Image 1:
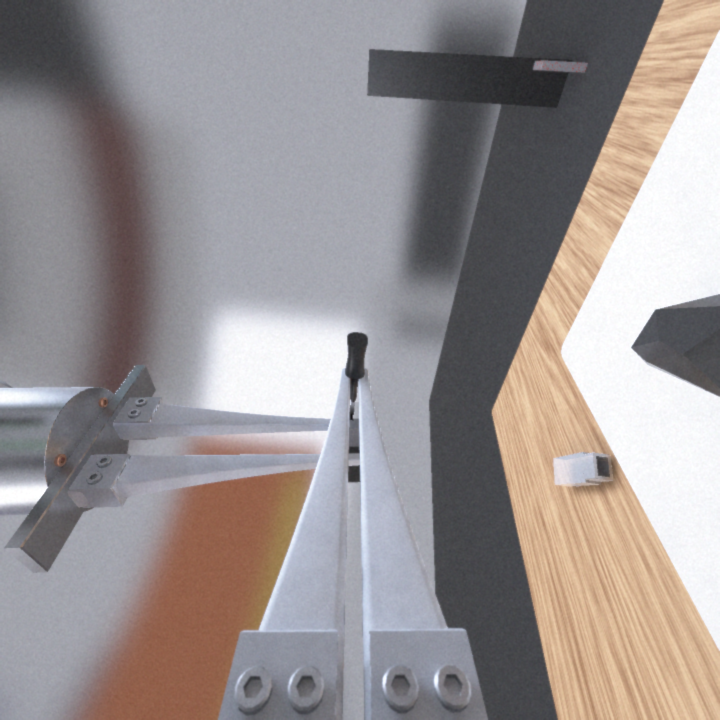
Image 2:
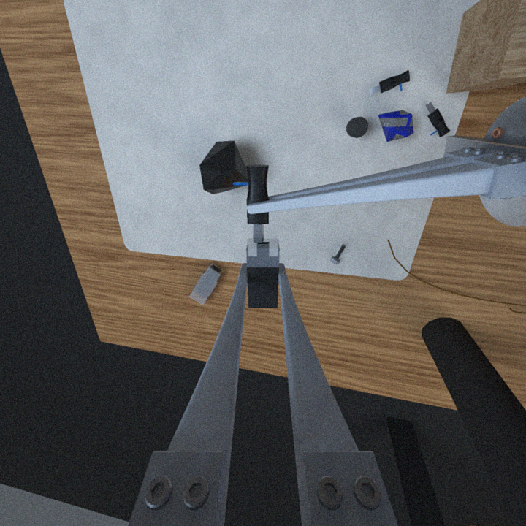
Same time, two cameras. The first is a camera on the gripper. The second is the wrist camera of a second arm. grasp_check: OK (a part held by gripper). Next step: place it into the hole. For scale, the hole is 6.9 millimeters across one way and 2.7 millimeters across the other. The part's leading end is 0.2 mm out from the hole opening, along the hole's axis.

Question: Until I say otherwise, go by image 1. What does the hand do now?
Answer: Roll the part 3.1 degrees counterclockwise, as seen from its rear end. Shift the part 0.8 mm left and 2.7 mm toward the camera. Then slide it straight in.
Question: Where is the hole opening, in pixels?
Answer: [349, 414]
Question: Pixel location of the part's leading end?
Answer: [351, 410]
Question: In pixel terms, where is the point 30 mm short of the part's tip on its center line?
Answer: [355, 359]
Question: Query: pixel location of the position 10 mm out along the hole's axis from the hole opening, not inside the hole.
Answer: [350, 399]
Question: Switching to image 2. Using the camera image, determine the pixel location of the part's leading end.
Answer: [258, 241]
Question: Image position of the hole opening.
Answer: [263, 242]
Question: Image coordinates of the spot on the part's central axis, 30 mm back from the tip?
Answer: [257, 186]
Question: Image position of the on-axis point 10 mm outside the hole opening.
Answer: [263, 225]
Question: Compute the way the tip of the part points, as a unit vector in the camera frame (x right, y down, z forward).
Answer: [0.00, 0.89, 0.45]
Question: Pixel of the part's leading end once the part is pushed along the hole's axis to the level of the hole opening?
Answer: [258, 242]
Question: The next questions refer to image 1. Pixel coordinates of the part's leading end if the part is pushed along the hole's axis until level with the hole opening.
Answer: [351, 410]
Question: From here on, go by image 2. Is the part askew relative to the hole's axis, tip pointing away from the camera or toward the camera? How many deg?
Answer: toward, 1.3 degrees
